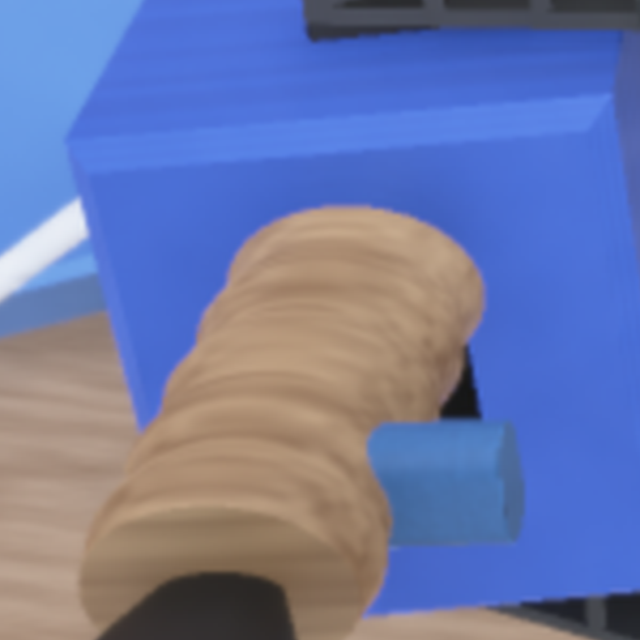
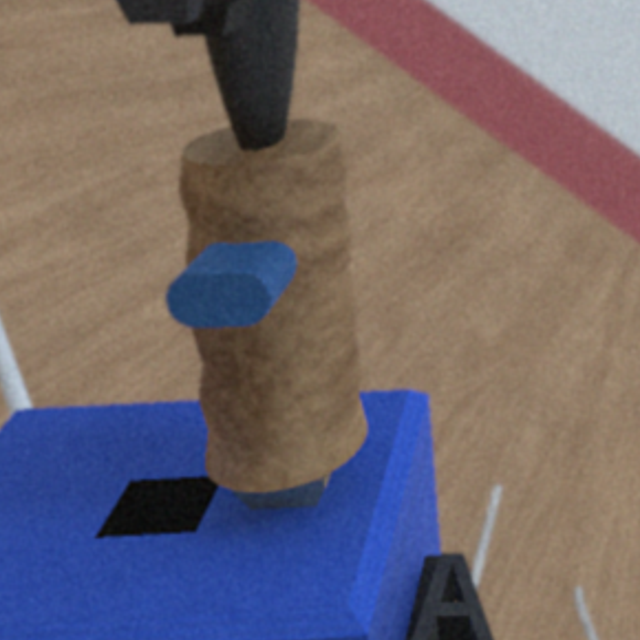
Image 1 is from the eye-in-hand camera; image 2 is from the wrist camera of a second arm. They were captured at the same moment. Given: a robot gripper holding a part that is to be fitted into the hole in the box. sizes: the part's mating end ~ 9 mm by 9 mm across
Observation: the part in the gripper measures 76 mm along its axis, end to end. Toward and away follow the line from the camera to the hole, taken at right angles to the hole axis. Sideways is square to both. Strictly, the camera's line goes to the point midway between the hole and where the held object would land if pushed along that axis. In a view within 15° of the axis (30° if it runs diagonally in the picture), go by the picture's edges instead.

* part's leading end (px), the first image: [375, 251]
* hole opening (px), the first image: [412, 382]
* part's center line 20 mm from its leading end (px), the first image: [297, 422]
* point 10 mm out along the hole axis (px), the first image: [389, 466]
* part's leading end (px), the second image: [292, 491]
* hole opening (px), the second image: [161, 505]
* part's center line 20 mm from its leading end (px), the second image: [276, 303]
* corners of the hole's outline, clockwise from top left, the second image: [130, 479], [224, 474], [195, 532], [93, 538]
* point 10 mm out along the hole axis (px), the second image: [149, 415]
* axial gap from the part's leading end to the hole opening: 0.4 mm
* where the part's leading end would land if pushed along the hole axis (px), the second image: [292, 494]
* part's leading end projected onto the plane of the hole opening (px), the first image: [376, 248]
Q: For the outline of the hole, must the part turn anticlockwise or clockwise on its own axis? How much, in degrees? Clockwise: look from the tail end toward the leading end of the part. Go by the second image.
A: anticlockwise, 1°
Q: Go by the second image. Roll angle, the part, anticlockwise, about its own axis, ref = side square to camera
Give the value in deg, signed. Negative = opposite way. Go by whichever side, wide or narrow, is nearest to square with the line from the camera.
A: -17
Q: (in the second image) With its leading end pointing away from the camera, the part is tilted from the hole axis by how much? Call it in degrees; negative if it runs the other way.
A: -4
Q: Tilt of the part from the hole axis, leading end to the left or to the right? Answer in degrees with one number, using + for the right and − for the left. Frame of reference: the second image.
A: -1
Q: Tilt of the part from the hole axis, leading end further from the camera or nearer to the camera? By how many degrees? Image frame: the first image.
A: nearer, 2°
